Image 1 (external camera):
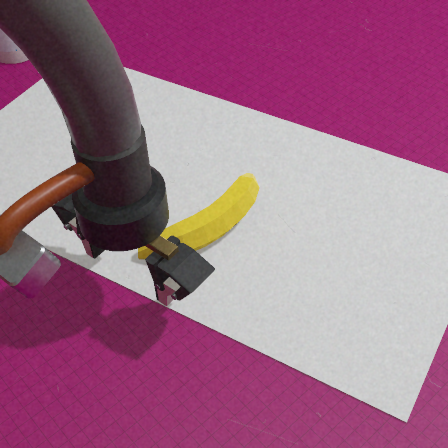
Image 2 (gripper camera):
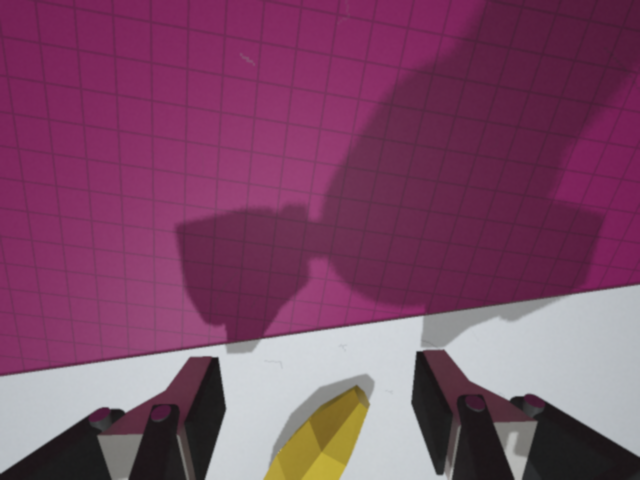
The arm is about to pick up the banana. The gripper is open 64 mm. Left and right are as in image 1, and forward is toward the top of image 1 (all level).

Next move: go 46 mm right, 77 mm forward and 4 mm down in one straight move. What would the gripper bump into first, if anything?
The banana
